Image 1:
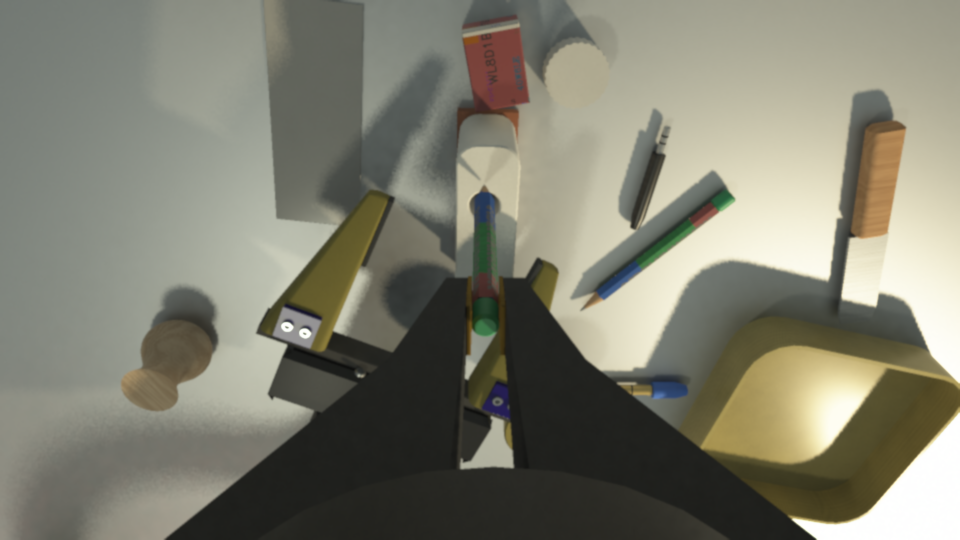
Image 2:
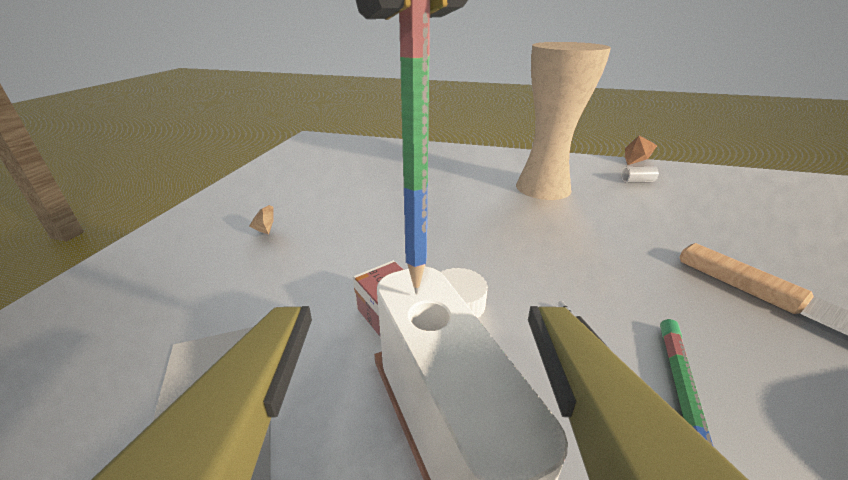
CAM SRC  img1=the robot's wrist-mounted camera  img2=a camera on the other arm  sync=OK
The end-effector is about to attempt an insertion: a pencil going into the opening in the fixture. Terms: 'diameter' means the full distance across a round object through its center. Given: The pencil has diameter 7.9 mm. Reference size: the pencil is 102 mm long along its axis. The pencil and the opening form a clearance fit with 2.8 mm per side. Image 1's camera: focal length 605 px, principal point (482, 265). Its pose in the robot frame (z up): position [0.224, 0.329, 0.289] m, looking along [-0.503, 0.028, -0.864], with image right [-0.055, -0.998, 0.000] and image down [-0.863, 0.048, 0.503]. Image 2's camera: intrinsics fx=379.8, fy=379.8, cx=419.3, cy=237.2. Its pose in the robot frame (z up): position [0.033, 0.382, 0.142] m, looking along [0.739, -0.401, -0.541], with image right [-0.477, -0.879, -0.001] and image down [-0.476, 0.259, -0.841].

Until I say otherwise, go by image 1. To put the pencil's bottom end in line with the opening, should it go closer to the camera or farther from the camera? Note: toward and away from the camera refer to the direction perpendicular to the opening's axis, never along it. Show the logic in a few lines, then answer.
Image 1: leading end at (484, 185), opening at (484, 206)
Image 2: leading end at (416, 293), opening at (429, 314)
Let g be the gap along the axis, d the offset away from image 1's camera, and s the offset to the right in image 1
s ≈ 0.0 mm
In image 1 it looks -9.0 mm out along the axis: 0.42 g + 0.91 d = -9.0
In image 2 it looks 7.3 mm out along the axis: 0.72 g - 0.62 d + 0.33 s = 7.3
Solving: g = 1.2 mm, d = -10.4 mm
Answer: farther
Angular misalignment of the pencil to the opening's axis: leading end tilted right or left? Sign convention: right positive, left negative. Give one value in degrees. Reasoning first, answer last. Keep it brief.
Leading end at (484, 185)
50 mm back along its center line: (484, 240)
If it were straight, that would be at (484, 240)
The difference has a component of 0.0 px right
At about 2.85 px/mm, that's 0.0 / 2.85 = 0.0 mm
Its back end leans asin(0.0 / 50) = 0° that way
Answer: 0
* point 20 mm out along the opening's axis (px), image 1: (484, 227)
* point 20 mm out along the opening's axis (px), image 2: (430, 268)
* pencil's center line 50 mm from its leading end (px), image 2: (415, 161)
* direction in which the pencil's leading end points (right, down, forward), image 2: [0.00, 0.84, 0.54]
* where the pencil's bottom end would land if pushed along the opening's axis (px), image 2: (416, 296)
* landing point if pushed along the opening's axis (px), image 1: (484, 183)
